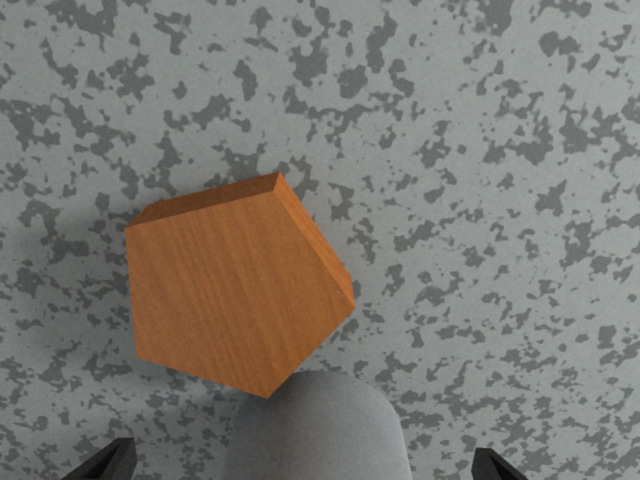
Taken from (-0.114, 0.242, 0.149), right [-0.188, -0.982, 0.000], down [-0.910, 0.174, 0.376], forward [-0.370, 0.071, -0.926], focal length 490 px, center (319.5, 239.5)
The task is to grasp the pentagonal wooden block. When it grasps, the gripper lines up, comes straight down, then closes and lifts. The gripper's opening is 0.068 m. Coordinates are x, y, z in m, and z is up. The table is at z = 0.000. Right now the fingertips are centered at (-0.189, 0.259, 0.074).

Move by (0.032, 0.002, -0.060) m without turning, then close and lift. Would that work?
No.
